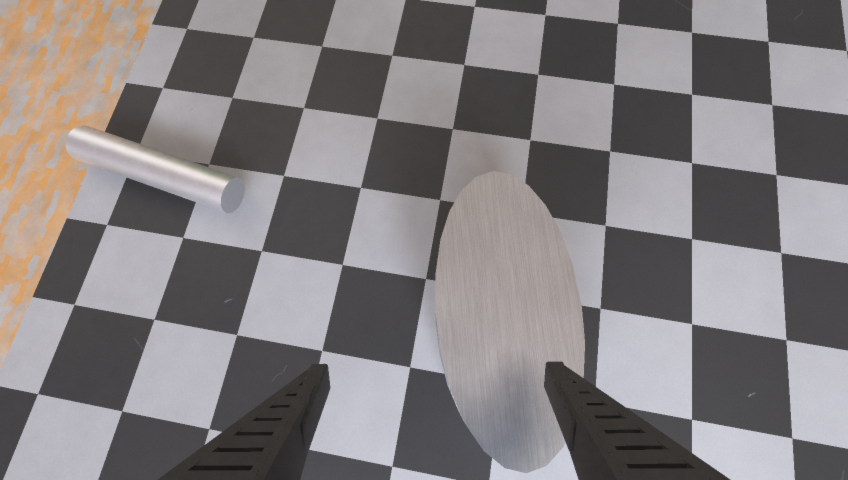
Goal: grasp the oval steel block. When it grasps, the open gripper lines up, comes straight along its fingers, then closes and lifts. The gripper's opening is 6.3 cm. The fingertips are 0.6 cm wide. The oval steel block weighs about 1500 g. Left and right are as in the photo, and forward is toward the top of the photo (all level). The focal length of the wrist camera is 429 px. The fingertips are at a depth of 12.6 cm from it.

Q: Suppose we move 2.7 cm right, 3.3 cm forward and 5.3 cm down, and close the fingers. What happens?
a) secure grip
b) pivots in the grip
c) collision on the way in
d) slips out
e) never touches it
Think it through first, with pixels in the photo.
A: Open fingertips: (425, 295) and (572, 293)
Their height above the table: 1.7 cm
Way in: clear.
The fingers overlap it by 3.2 cm from their tips.
Width at the pads: 5.3 cm
Once gripped, the pads press on it head-on.
Weight: about 1500 g
Center of mass: (500, 313)
The pads can hold that.
Answer: a

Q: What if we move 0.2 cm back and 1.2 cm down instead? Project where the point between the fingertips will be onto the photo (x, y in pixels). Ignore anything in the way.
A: (436, 381)

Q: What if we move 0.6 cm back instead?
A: (436, 398)
